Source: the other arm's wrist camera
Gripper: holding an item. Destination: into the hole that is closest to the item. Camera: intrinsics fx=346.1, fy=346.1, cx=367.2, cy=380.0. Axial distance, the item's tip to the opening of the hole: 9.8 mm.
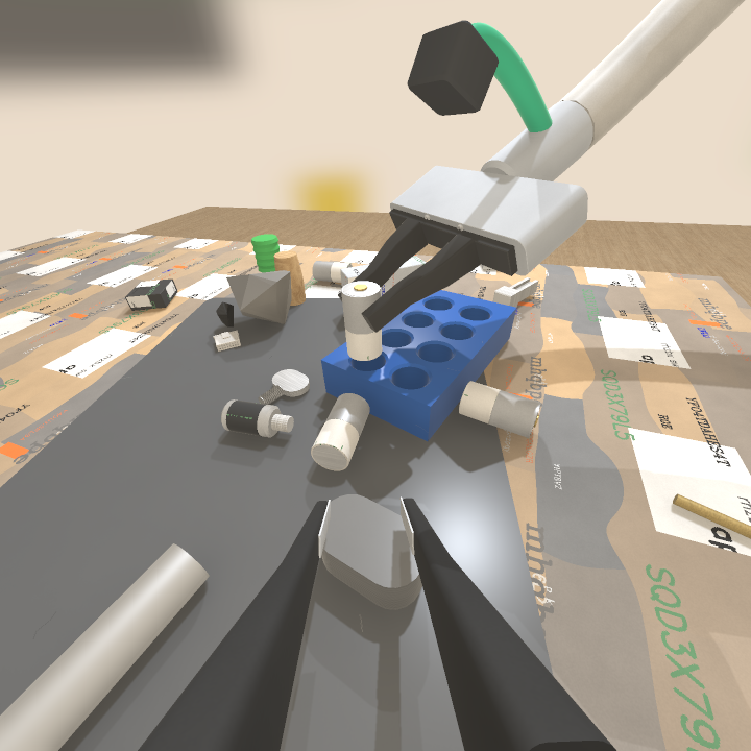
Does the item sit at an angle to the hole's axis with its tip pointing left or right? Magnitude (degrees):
0 deg
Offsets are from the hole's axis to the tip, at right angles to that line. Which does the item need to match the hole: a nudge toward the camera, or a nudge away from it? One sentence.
It needs a nudge away from the camera.
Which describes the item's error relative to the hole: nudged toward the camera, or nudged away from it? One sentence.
It's nudged toward the camera.
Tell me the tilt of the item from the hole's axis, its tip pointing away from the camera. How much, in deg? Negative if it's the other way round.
0
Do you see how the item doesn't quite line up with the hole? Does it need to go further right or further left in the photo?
It needs to go further right.
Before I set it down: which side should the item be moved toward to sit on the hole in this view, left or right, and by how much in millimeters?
Right, 2.3 millimeters
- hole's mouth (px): (368, 359)
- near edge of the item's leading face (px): (365, 361)
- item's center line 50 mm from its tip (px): (360, 288)
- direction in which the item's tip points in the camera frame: [0.05, 0.78, 0.62]
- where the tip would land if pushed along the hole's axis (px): (365, 361)
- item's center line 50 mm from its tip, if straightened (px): (360, 288)
